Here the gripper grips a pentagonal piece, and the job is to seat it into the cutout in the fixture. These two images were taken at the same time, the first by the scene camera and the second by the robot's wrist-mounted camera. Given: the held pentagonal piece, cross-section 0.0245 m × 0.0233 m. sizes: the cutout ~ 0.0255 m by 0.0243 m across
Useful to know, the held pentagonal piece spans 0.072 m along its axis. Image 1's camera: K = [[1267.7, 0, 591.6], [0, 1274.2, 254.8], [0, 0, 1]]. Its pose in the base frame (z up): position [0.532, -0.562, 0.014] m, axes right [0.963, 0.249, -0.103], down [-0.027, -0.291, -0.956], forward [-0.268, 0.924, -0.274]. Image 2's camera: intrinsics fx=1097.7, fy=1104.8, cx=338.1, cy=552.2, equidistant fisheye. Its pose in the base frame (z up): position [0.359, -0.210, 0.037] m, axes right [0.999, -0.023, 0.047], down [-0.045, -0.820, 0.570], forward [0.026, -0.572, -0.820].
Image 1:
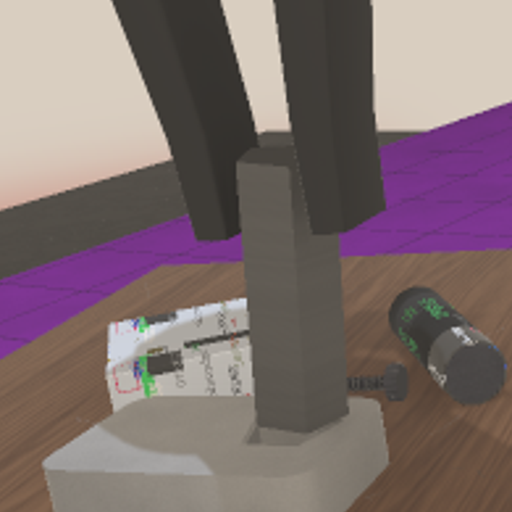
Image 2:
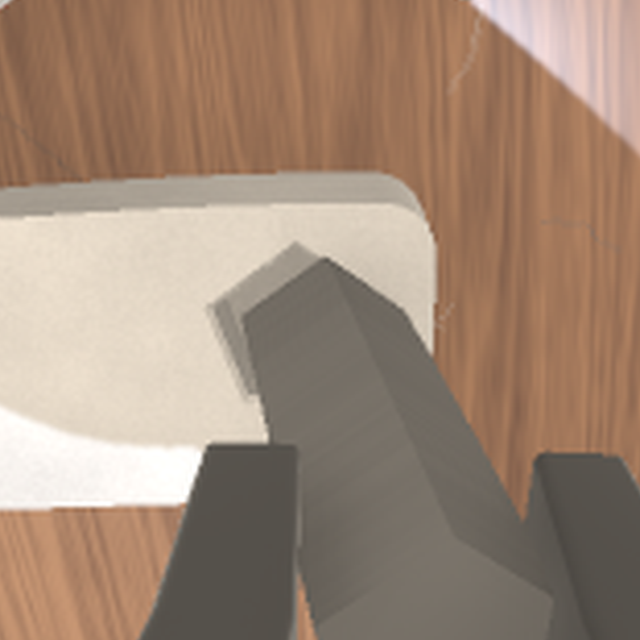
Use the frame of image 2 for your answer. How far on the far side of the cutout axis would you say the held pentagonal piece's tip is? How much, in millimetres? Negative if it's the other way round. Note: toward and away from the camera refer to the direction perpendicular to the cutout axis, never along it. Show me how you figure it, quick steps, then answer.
Image 2: tip at (323, 337), cutout at (297, 333)
Image 1: tip at (301, 414), cutout at (290, 426)
Let g be the gap along the axis, d the offset away from image 2's camera, and s the offset to the right in image 2
s ≈ 3.7 mm
In image 2 it looks 0.8 mm out along the axis: 0.4 g + 0.92 d - 0.03 s = 0.8
In image 1 it looks 2.7 mm out along the axis: 0.93 g - 0.32 d - 0.18 s = 2.7
Solving: g = 3.4 mm, d = -0.5 mm
So: -0.5
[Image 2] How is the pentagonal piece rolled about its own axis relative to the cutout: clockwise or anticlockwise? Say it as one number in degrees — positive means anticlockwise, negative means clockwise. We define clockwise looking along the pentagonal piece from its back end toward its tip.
-2
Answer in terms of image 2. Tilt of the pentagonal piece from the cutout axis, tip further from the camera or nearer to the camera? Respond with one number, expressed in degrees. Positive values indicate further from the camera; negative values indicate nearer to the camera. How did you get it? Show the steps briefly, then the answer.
Tip at (323, 337)
50 mm back along its center line: (393, 522)
If it were straight, that would be at (339, 523)
The difference has a component of 4.2 px further from the camera
At about 7.69 px/mm, that's 4.2 / 7.69 = 0.5 mm
Its back end leans asin(0.5 / 50) = 1° that way, so its tip points nearer to the camera
So: -1
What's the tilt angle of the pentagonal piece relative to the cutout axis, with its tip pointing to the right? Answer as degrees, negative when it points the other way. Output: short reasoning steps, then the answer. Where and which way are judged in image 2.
Tip at (323, 337)
50 mm back along its center line: (393, 522)
If it were straight, that would be at (339, 523)
The difference has a component of 54.1 px to the right
At about 9.14 px/mm, that's 54.1 / 9.14 = 5.9 mm
Its back end leans asin(5.9 / 50) = 7° that way, so its tip points to the left
So: -7
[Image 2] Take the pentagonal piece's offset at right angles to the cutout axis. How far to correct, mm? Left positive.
3.7 mm
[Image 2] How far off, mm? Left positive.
-3.7 mm
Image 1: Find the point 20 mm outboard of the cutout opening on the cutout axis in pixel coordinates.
(278, 358)
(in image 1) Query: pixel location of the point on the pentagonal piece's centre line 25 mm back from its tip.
(295, 328)
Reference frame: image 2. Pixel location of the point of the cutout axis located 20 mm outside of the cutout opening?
(299, 392)
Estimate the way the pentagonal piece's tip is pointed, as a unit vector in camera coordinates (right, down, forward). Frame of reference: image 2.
[-0.17, -0.57, 0.81]
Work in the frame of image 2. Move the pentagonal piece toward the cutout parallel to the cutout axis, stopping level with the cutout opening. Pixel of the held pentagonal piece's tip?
(322, 328)
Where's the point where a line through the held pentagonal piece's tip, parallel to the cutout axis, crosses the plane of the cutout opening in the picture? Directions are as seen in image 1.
(303, 425)
